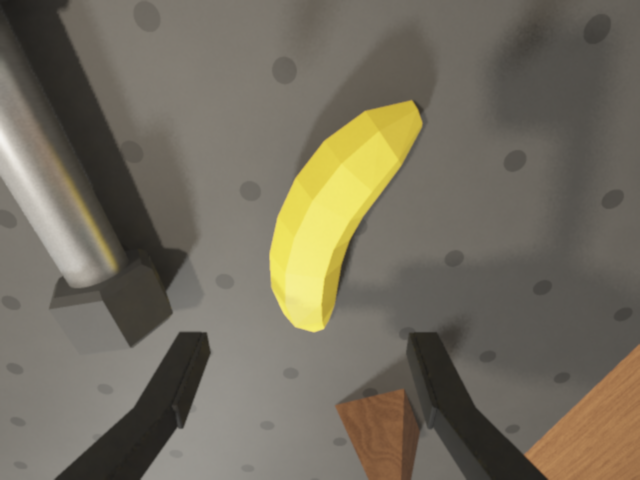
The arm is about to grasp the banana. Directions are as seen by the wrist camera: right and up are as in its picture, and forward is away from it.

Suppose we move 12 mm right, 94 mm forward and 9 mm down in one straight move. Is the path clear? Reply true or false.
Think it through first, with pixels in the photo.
Path of the gripper's tip: [308, 342] to [333, 312]
Height above the table: 59 mm to -20 mm
After 71 mm, a finger hits the table at [393, 323].
Answer: false

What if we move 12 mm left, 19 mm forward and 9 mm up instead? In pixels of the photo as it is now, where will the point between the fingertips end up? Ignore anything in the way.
[279, 305]

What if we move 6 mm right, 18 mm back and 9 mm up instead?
[327, 330]
